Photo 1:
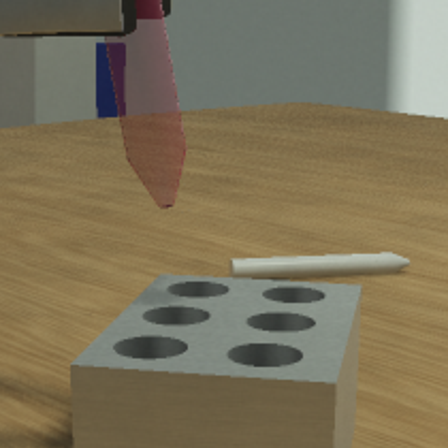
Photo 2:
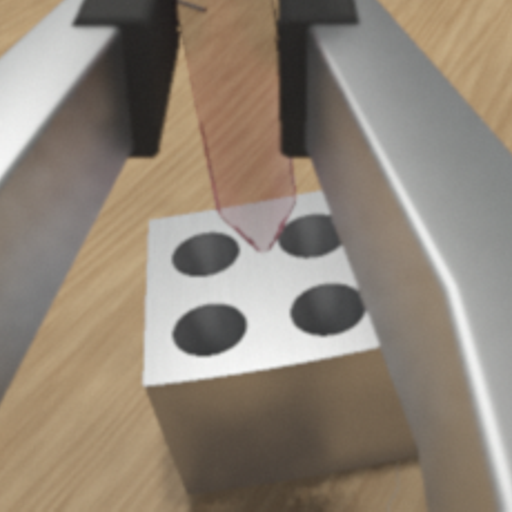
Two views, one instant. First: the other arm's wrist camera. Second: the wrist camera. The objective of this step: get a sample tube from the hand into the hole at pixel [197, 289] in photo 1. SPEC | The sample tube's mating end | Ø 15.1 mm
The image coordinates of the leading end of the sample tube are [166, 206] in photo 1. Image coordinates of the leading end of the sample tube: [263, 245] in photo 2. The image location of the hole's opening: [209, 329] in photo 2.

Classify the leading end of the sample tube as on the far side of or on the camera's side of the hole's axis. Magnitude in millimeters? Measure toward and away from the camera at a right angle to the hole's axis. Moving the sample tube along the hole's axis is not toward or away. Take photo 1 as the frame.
camera's side, 13.9 mm
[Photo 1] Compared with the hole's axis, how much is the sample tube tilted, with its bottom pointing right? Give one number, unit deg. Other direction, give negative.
10
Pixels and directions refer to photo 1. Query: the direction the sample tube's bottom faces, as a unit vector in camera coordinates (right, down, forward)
[0.16, 0.94, 0.30]
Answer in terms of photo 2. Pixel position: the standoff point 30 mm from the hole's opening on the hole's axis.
[180, 224]
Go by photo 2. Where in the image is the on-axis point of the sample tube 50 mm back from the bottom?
[230, 40]
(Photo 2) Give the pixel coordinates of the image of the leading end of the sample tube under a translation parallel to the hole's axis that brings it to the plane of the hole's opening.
[281, 333]
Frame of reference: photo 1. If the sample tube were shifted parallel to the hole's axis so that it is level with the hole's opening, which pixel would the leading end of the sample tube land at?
[166, 303]
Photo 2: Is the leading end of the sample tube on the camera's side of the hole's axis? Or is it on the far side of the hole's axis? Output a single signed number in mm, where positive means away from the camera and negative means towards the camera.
-6.4
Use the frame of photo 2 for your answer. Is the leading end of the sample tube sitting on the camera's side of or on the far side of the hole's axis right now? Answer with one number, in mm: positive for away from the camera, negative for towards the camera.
-6.4
